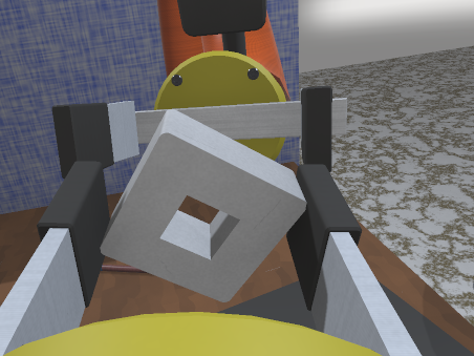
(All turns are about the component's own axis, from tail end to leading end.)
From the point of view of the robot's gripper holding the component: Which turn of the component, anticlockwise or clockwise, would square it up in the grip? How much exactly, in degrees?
28° anticlockwise
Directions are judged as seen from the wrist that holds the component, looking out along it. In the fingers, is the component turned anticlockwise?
no
